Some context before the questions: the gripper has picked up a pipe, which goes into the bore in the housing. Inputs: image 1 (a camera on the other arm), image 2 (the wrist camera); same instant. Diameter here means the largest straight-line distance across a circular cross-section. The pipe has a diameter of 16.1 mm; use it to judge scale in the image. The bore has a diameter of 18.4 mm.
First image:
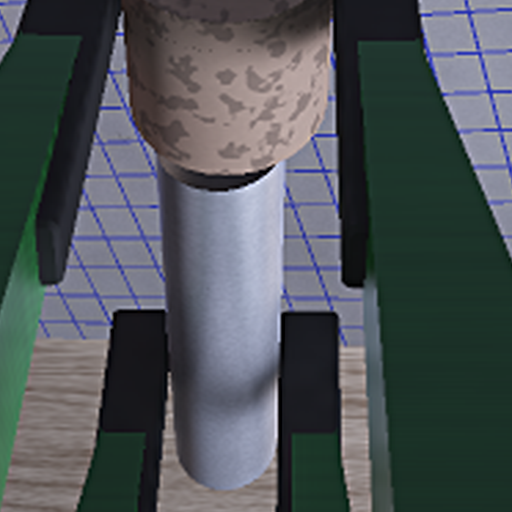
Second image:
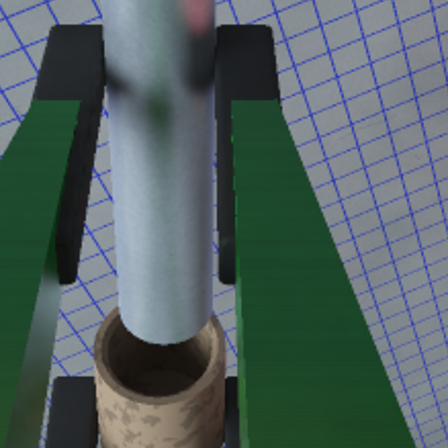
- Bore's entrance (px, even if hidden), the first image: (229, 92)
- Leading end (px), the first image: (220, 136)
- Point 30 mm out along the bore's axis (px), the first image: (231, 243)
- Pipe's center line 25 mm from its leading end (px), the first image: (222, 256)
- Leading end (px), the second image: (166, 304)
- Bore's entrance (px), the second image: (159, 344)
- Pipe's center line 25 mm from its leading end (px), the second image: (163, 194)
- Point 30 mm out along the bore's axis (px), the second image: (156, 217)
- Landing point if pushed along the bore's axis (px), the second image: (167, 340)
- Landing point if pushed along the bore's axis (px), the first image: (219, 87)

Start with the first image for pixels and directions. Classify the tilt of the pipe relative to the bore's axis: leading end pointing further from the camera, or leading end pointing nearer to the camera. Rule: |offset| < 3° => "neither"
neither

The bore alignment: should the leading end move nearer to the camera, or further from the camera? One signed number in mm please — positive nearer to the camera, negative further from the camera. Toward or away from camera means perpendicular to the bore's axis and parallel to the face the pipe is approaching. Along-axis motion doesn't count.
0.9

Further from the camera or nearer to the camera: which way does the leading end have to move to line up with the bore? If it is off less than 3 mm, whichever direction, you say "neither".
neither
